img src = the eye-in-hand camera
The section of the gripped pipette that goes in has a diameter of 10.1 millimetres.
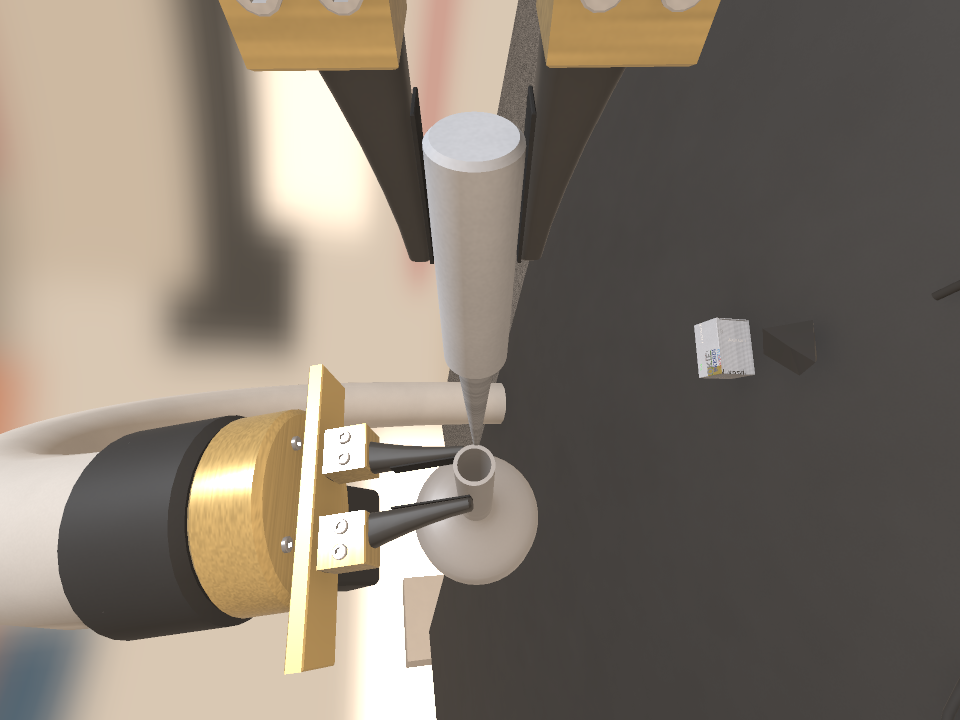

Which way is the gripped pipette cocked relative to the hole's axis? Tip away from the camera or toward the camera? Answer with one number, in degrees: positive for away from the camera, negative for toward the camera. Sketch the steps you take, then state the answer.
If it were straight, the gripped pipette would be seen about 21° from end-on
It's seen about 24° from end-on
Its back end leans 24 - 21 = 3° away from the camera, so its tip points toward the camera
Final answer: -3

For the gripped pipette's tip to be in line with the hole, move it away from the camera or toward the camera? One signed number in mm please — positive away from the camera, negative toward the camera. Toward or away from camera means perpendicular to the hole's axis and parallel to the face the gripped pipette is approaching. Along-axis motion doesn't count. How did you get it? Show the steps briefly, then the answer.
Tip at [476, 442], hole at [474, 464]
Gap along the axis ≈ 1.6 mm
Pushed straight in, it lands at [476, 444]
Its miss has a component of 20.0 px away from the camera
Scale that way ≈ 2.85 px/mm
Offset = 20.0 / 2.85 = 7.0 mm
Final answer: -7.0
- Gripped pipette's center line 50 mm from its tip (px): [475, 358]
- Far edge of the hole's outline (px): [473, 448]
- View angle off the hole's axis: 18°
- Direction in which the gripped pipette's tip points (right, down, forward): [0.00, 0.57, 0.82]
